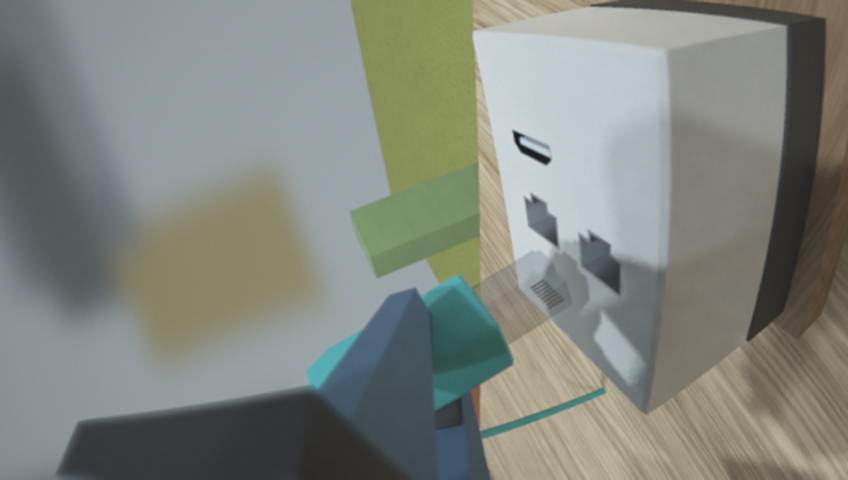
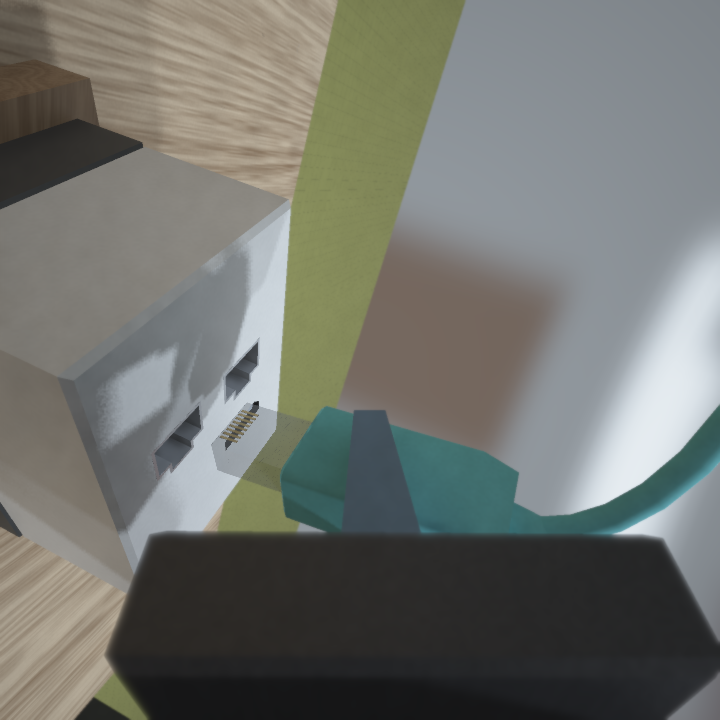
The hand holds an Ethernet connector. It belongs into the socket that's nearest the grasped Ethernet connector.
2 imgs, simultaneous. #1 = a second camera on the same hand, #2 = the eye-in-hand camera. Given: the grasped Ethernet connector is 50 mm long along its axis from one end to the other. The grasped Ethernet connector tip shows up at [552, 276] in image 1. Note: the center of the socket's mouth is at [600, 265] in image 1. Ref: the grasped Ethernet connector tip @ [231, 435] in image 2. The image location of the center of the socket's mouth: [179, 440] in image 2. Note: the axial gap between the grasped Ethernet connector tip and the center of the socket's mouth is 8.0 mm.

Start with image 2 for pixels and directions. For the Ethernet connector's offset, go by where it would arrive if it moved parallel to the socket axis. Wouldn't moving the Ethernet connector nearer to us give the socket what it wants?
Yes
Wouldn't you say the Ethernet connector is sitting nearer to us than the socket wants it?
No
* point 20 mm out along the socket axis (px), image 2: [275, 486]
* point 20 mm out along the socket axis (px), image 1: [510, 309]
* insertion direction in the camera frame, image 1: [0.91, -0.37, 0.19]
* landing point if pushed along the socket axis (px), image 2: [194, 417]
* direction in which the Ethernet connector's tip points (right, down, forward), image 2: [-0.93, -0.24, 0.27]
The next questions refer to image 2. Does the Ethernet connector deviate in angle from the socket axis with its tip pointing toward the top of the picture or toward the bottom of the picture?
down
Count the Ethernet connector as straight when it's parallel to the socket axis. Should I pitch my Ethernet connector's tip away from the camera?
No.
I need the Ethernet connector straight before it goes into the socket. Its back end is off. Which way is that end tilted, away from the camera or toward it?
Toward the camera.
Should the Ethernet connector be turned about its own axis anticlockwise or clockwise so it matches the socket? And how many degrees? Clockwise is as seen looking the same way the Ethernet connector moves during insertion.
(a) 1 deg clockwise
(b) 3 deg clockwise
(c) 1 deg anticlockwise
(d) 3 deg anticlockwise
d
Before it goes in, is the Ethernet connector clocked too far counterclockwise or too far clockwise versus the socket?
clockwise
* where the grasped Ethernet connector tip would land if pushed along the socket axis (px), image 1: [585, 260]
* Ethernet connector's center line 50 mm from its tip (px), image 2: [505, 524]
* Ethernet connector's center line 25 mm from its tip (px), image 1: [440, 344]
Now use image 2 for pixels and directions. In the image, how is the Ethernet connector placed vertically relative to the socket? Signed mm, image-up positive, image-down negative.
+4.8 mm
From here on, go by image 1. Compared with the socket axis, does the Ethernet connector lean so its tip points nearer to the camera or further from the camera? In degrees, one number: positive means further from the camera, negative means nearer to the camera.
-8
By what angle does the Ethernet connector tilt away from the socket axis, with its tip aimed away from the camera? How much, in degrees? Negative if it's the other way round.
-8
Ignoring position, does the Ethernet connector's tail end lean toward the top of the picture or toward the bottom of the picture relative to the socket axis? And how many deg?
down, 6 deg
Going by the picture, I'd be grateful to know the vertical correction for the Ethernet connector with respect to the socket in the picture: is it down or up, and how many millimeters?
Down, 2.1 mm
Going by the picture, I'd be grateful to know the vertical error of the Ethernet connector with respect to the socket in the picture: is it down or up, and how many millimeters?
Up, 2.1 mm
